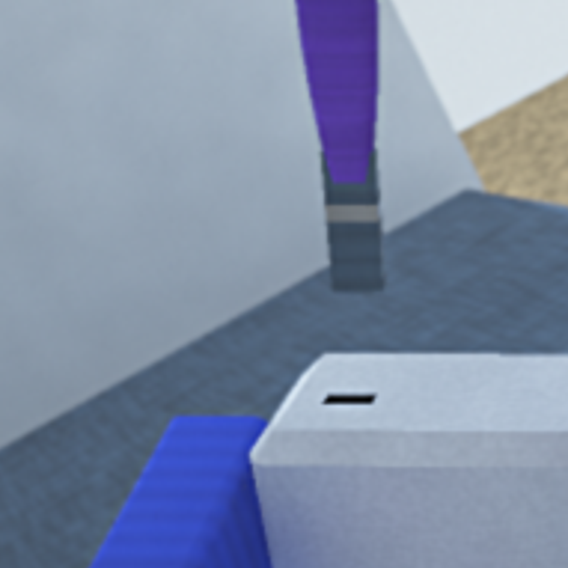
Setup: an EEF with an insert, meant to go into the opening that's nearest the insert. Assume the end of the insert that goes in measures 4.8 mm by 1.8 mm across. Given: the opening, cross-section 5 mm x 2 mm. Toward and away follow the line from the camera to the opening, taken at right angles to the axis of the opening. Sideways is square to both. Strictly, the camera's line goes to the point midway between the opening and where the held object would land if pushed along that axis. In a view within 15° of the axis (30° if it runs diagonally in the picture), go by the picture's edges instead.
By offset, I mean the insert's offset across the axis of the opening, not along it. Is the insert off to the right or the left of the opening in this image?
The right

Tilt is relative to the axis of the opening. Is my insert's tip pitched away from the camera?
No.

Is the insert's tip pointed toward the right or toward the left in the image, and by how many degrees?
Toward the left, 3.5°

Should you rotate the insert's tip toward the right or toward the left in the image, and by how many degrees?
Toward the right, 3.5°

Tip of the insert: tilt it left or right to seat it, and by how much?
Right by 3.5°
